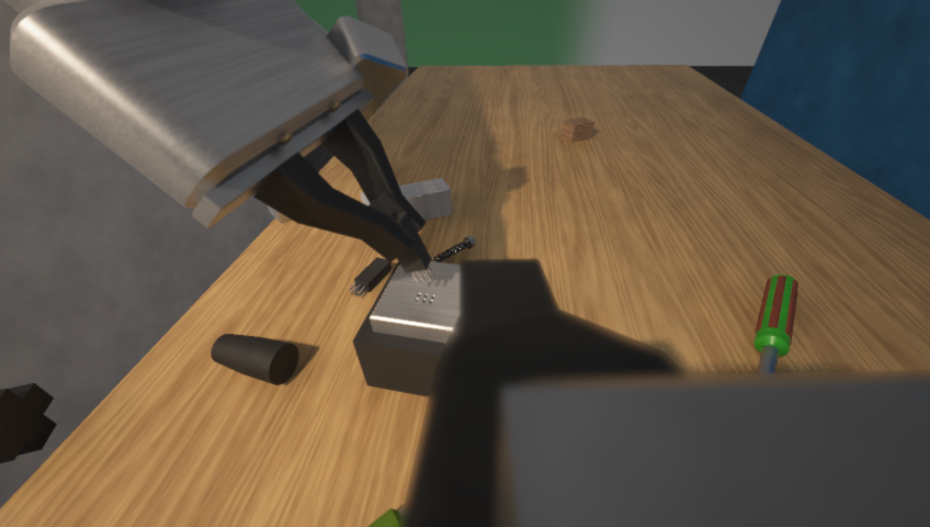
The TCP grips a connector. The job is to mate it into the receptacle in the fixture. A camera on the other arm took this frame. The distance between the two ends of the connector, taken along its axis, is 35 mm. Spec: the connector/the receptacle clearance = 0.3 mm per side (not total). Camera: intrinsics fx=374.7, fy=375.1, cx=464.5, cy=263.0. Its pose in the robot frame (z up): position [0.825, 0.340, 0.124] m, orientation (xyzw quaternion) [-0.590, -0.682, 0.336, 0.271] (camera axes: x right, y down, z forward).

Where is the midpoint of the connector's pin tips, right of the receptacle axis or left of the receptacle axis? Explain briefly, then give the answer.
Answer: Bottom at (425, 278), receptacle at (425, 298)
Gap along the axis ≈ 8.3 mm
Pushed straight in, it lands at (427, 291)
Its miss has a component of 3.0 px right
Scale that way ≈ 2.05 px/mm
Offset = 3.0 / 2.05 = 1.5 mm
Answer: right
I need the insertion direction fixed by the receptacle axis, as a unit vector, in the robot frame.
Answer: [0.00, 0.00, -1.00]
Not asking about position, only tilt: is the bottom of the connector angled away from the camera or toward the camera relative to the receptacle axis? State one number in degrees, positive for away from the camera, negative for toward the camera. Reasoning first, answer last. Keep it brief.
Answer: Bottom at (425, 278)
10 mm back along its center line: (416, 262)
If it were straight, that would be at (423, 262)
The difference has a component of 1.5 px away from the camera
At about 1.33 px/mm, that's 1.5 / 1.33 = 1.1 mm
Its tail end leans asin(1.1 / 10) = 6° that way, so its bottom points toward the camera
Answer: -6
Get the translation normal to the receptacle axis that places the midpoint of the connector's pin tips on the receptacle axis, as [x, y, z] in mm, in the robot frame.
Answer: [5.0, 0.1, 0.0]
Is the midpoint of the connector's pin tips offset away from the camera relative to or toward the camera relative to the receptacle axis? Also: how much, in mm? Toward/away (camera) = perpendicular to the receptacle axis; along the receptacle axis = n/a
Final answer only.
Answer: away, 4.8 mm
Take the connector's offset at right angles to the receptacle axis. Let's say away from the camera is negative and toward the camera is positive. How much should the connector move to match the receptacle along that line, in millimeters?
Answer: +4.8 mm
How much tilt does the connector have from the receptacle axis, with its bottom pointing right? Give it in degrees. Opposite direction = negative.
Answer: 18
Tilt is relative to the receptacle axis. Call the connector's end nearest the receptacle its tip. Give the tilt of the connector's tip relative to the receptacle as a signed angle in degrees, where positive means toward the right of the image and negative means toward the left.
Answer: +18°
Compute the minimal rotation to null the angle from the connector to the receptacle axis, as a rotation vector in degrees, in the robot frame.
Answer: [-20, 0, 0]
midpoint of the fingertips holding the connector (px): (408, 241)
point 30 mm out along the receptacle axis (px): (418, 248)
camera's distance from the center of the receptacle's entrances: 18.4 cm
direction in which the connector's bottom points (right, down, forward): [0.36, 0.76, 0.54]
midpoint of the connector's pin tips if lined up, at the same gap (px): (423, 285)
